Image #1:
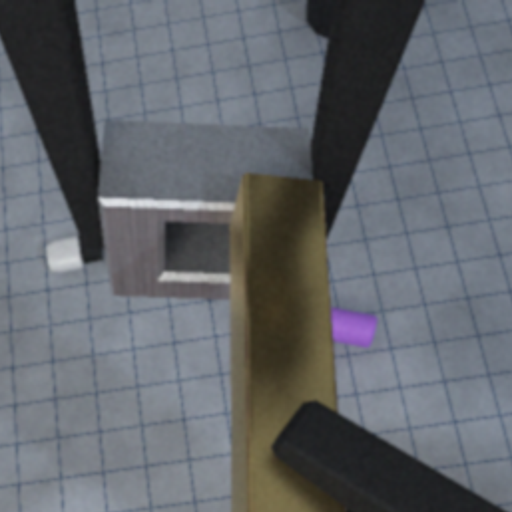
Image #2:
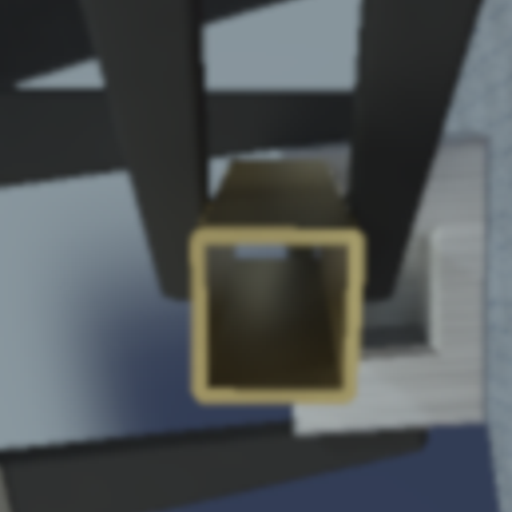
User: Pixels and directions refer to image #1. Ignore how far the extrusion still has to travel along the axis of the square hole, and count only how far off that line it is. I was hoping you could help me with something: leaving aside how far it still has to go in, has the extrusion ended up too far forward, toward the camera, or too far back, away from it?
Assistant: forward
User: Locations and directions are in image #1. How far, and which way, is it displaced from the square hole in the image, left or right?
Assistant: 15 mm right
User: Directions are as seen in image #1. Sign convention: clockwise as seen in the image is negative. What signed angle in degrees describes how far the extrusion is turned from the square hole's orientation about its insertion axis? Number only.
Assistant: -5
